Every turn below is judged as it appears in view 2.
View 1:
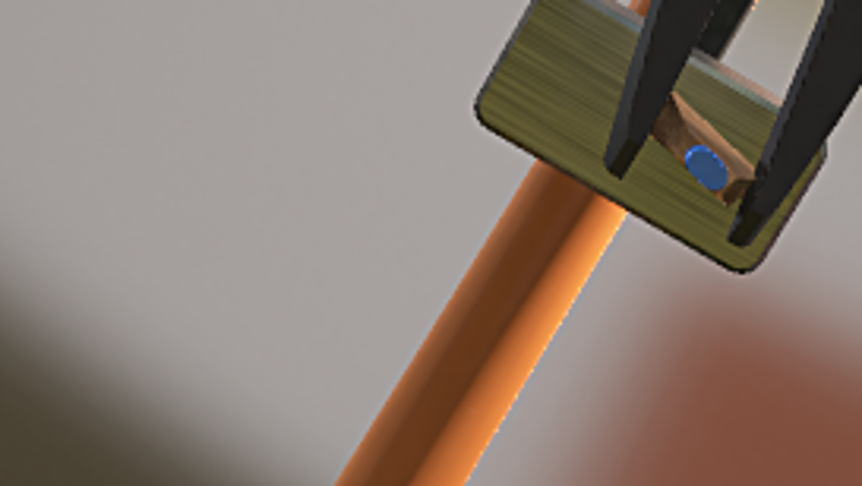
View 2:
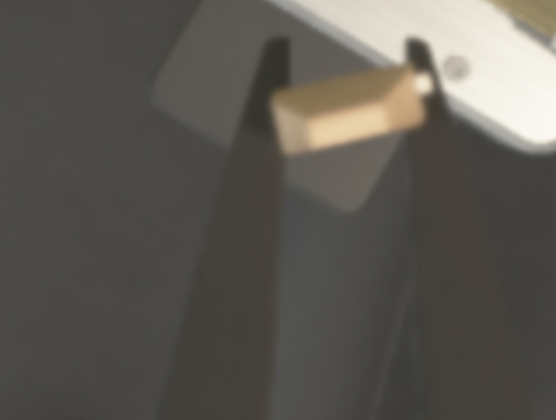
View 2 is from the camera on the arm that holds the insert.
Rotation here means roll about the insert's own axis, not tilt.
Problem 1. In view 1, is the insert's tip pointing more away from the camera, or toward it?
Toward
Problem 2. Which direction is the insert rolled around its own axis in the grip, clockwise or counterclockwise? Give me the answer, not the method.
Counterclockwise
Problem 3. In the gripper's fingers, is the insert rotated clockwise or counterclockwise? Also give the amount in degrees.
Counterclockwise, 13 deg
